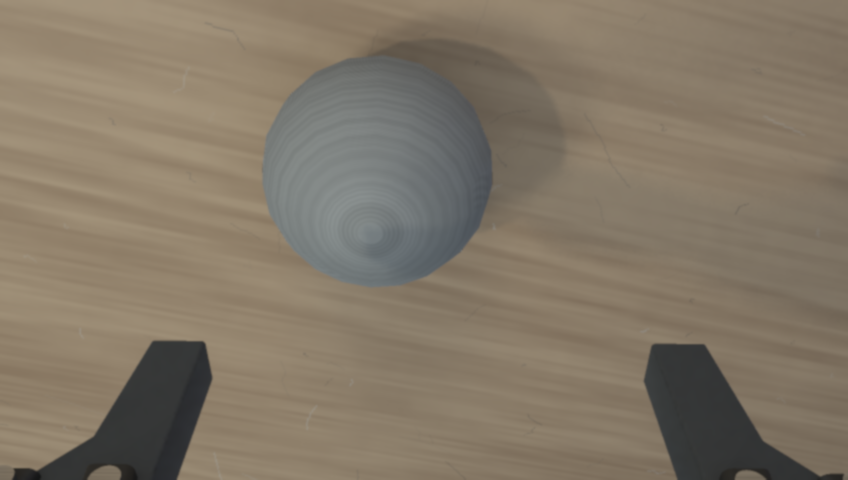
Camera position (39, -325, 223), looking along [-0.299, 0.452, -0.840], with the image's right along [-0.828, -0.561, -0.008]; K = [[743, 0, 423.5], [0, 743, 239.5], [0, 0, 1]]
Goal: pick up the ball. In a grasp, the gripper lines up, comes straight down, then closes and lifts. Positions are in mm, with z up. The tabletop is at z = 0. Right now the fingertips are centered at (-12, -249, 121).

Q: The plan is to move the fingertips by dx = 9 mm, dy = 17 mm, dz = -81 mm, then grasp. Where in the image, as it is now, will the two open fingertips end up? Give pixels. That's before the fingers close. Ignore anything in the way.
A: (225, 191) and (510, 192)

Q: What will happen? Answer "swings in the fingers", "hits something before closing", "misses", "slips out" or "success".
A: success

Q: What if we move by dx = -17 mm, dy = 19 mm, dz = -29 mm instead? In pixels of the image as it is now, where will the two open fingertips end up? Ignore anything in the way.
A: (269, 359) and (611, 361)

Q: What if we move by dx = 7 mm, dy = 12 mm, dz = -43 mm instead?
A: (204, 254) and (544, 256)

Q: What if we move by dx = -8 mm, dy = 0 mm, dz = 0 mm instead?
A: (249, 379) and (679, 382)
